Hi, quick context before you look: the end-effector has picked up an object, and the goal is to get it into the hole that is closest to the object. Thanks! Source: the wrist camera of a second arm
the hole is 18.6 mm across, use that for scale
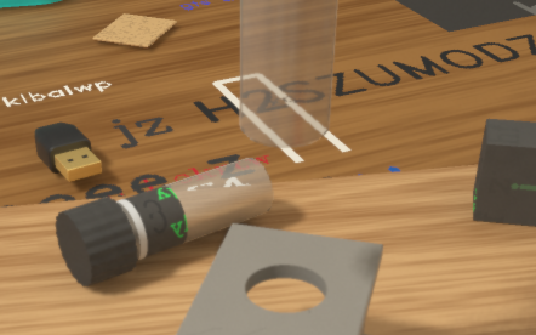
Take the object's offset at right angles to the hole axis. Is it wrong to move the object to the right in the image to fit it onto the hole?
No
